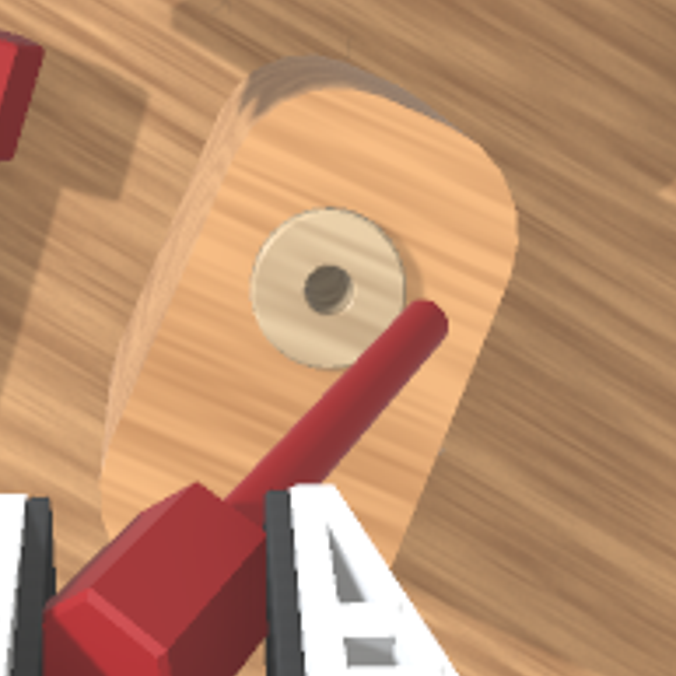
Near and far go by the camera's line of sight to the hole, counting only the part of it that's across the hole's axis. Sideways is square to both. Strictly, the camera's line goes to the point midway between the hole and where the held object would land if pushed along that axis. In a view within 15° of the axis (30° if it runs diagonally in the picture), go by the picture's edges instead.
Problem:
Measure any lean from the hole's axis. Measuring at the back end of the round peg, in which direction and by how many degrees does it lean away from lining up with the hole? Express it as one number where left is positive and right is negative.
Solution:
+32°
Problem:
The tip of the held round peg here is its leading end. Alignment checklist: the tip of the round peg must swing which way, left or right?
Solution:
left
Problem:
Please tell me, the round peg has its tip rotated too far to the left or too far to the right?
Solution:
Too far to the right.
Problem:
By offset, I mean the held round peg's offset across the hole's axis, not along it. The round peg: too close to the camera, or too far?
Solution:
Too far
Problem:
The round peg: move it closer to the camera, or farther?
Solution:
Closer
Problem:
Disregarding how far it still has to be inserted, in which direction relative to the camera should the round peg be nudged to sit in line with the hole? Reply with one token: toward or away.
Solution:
toward
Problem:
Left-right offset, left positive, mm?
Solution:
-7.3 mm
